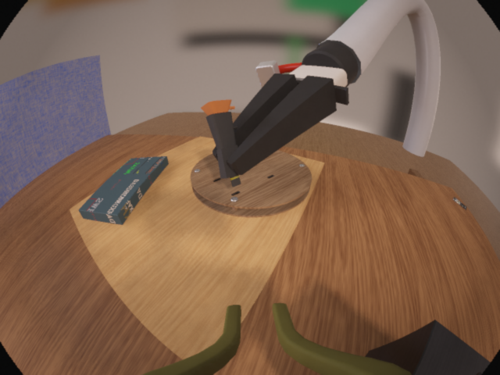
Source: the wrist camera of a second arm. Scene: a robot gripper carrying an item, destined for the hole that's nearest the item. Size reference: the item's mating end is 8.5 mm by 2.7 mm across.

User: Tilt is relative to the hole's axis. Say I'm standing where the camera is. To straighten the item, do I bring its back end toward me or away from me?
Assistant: Toward
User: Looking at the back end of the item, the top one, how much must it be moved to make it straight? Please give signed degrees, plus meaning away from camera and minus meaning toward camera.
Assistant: -19.9°
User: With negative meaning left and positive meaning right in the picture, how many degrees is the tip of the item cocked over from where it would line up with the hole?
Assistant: 12.2°
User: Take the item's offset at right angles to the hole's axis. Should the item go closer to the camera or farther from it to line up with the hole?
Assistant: Farther
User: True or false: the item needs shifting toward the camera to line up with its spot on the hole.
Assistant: False
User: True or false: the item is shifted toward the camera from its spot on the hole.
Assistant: True
